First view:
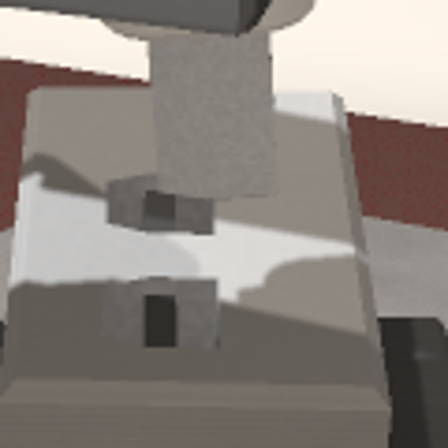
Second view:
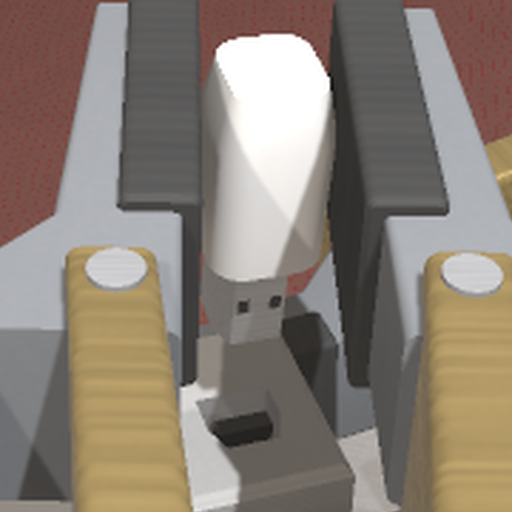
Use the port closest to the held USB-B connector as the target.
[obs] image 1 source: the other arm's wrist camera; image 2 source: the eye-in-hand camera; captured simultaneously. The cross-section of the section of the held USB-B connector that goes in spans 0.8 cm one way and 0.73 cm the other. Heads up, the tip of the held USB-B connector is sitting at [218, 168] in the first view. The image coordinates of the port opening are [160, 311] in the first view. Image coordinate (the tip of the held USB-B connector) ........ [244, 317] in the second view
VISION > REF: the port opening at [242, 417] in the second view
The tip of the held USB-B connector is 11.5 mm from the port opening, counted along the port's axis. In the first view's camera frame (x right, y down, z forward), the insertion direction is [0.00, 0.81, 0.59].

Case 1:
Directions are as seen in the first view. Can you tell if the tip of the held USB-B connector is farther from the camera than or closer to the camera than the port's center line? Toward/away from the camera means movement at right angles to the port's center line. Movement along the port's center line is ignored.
closer
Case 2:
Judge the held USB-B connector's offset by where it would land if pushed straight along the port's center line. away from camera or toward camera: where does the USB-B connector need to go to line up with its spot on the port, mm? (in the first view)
away from camera, 1 mm
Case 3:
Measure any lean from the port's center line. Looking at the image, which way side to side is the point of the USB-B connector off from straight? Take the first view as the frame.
Right
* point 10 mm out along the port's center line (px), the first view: [165, 181]
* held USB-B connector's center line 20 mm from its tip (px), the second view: [259, 179]
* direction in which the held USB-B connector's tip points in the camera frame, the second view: [-0.05, 0.80, 0.60]
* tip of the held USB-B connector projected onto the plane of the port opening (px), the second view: [240, 395]
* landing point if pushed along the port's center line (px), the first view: [210, 319]
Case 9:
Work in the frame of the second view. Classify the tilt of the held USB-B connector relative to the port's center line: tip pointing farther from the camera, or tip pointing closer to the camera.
farther
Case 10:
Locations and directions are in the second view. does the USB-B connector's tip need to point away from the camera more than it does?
no
